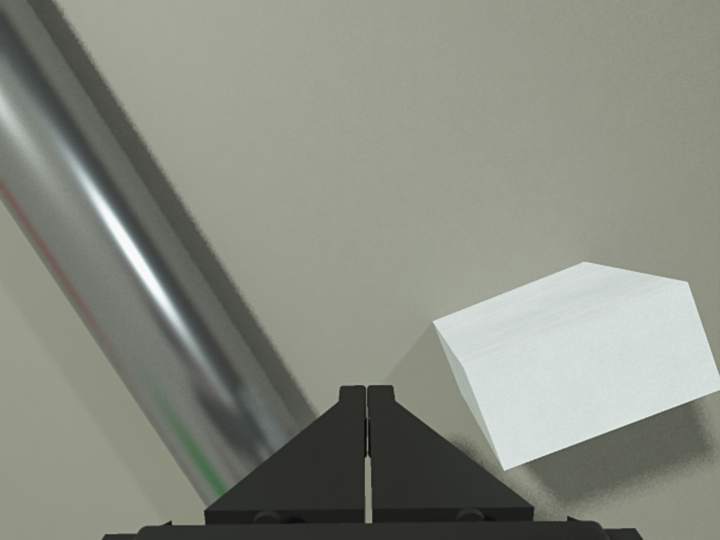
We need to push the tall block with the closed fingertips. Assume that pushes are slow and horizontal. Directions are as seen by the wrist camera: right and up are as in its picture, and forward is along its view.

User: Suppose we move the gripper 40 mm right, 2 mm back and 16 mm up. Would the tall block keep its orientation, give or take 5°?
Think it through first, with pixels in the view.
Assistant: The push goes from (366, 403) to (502, 351).
In the view, it goes mostly right.
The center of mass is at (551, 348). Projected to the push's height, it's at (574, 364).
The push's line passes above the center of mass.
Pushing right, above the center of mass, turns it clockwise.
Answer: No.

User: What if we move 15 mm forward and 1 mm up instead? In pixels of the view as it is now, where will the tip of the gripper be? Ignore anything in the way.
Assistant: (366, 387)

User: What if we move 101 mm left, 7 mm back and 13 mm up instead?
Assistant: (13, 363)
